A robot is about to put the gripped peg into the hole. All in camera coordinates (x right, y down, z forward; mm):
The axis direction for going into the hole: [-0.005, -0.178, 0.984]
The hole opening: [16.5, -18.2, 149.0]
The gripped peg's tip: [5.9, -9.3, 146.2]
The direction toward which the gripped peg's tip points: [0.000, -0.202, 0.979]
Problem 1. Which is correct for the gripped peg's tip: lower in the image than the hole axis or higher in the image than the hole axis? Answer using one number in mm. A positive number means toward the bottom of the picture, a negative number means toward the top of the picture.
+8

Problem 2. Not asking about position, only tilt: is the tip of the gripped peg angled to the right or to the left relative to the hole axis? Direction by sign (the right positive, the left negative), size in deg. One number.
0

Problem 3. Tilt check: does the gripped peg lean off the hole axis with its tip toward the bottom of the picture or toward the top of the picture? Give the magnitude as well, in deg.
up, 1 degree

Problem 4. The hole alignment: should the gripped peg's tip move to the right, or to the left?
right
